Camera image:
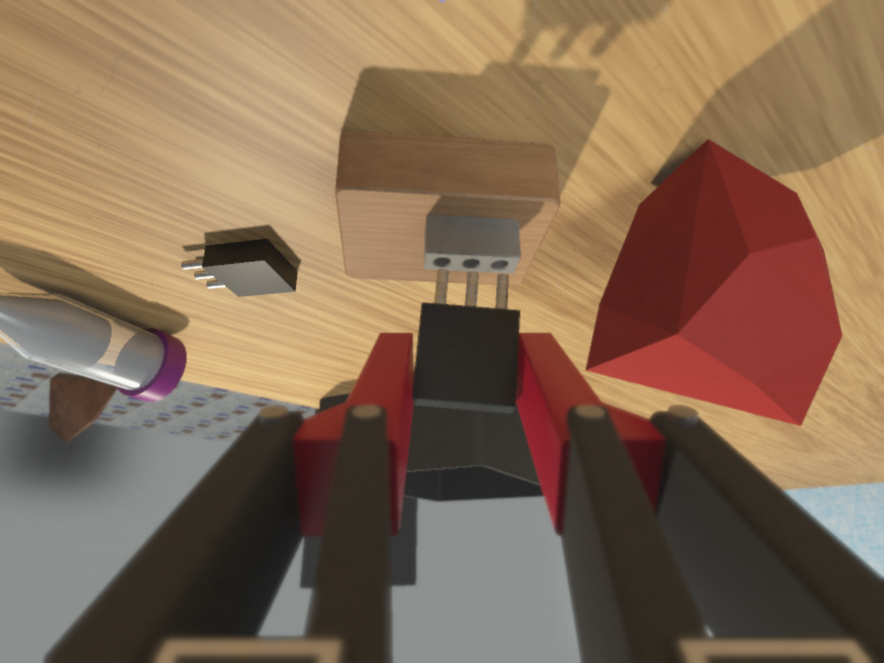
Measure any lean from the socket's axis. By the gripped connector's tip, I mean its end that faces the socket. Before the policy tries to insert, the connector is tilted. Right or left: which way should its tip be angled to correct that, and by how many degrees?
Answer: Left, 5.3 degrees
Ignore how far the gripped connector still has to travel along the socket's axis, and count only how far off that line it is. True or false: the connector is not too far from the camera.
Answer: True
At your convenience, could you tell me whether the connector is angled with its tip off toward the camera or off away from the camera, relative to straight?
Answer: Toward
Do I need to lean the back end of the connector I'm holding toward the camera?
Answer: Yes.
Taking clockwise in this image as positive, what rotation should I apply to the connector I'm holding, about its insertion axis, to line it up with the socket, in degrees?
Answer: +5.7°
